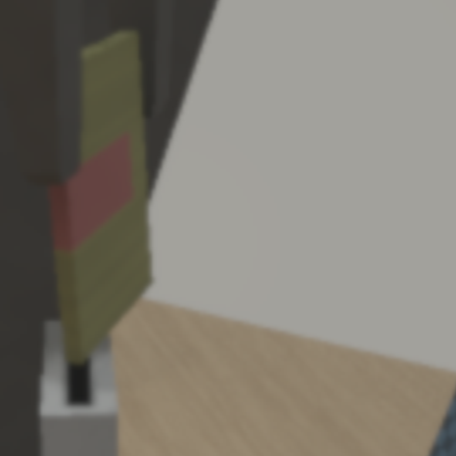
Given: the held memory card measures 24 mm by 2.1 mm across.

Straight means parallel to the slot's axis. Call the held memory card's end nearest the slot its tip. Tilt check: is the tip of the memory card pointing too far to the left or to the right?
right
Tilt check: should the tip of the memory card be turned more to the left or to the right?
left
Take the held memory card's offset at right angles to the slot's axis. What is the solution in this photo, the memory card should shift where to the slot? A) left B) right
A
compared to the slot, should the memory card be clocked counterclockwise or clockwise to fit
counterclockwise
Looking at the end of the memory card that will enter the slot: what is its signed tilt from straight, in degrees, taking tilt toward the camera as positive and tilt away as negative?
-4°
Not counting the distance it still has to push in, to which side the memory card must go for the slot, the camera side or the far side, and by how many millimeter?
To the camera side, 3.1 mm.
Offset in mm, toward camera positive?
-3.1 mm
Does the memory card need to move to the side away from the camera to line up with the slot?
No
